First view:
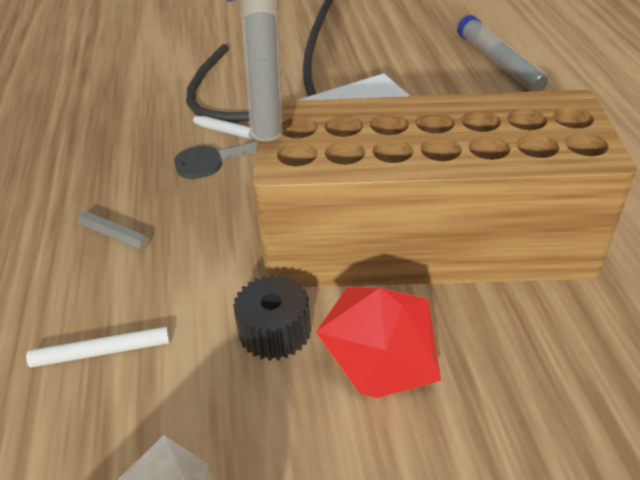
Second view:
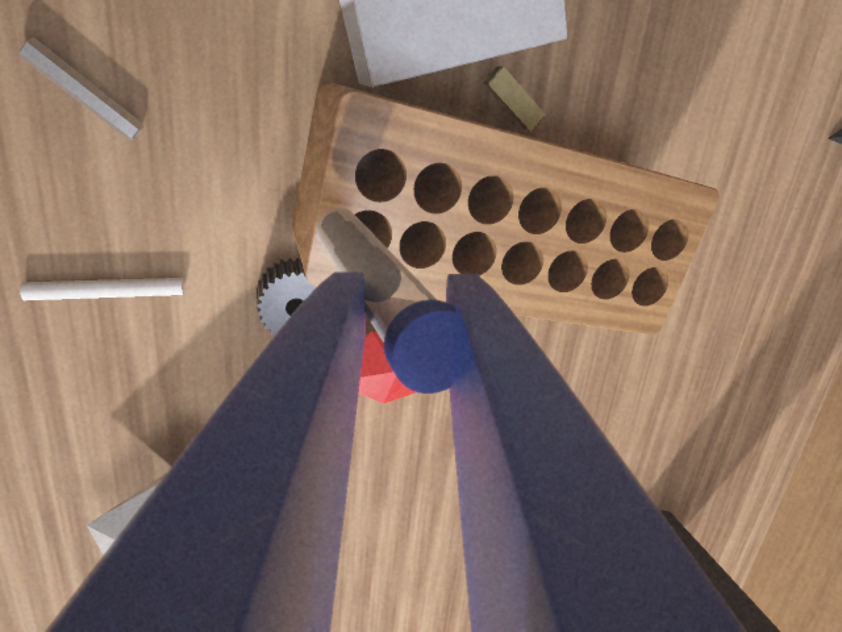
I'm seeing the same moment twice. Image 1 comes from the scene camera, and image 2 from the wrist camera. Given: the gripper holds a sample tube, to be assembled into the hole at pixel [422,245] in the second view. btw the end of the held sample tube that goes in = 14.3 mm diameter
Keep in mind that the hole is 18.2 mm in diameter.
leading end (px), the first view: x=266, y=133
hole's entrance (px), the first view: x=345, y=152
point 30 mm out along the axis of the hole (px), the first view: x=343, y=92
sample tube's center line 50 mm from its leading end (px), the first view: x=260, y=23
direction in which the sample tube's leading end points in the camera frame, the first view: [0.00, 0.75, 0.67]
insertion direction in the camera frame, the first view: [0.04, 0.72, 0.69]
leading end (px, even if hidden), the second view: x=337, y=228
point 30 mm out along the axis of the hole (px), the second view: x=448, y=273
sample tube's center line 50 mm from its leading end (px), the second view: x=375, y=276
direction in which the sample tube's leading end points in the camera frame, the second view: [-0.32, -0.38, 0.87]
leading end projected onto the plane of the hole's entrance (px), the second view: x=333, y=220
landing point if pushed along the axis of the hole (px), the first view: x=268, y=151
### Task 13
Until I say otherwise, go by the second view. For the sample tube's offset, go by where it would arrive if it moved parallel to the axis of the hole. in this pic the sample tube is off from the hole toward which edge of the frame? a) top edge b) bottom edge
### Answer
a
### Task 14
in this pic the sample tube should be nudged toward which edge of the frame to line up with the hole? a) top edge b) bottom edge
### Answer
b
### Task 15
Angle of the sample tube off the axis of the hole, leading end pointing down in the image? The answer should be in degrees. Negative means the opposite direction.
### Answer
+1.0
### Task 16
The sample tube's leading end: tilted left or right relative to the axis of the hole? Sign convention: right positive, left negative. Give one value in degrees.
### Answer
-3.0
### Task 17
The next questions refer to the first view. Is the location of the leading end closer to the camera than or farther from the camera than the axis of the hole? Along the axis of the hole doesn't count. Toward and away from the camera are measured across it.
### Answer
farther
